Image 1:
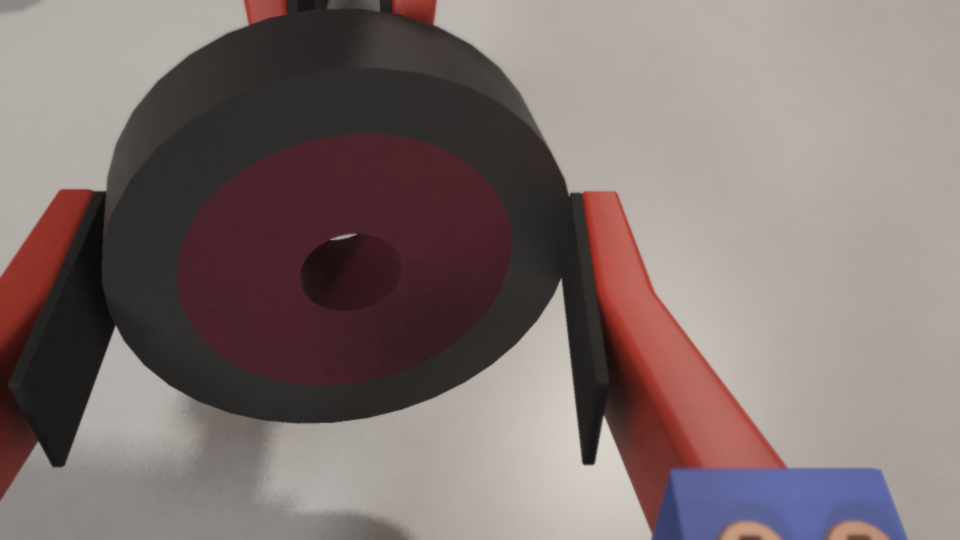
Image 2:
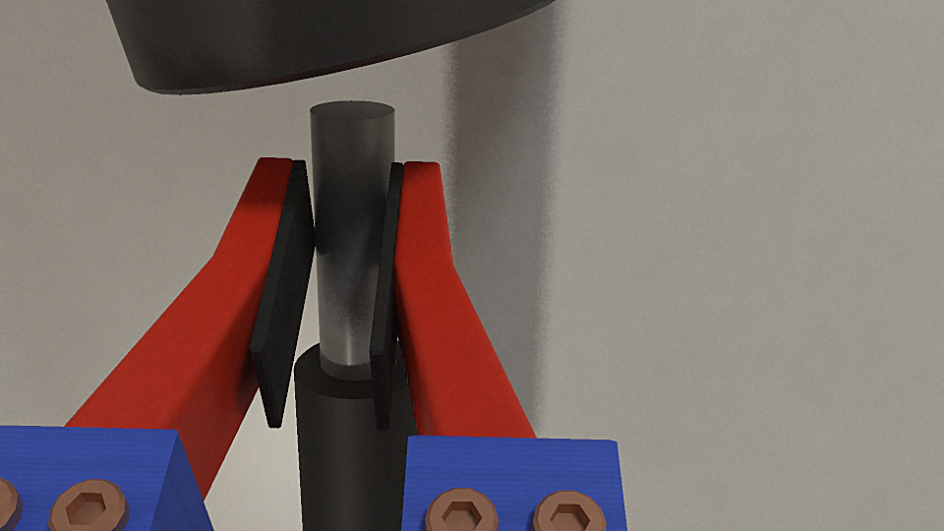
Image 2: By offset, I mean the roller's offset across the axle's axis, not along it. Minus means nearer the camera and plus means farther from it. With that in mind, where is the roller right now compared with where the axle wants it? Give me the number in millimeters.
+4 mm

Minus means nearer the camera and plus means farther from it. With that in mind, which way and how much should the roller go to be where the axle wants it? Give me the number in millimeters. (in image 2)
-4 mm

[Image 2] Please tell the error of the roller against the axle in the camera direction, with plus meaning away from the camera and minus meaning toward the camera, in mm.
+4 mm

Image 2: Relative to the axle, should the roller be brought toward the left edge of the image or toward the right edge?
It should be brought toward the left edge.

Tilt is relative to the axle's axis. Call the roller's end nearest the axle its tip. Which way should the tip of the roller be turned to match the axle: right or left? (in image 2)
Left
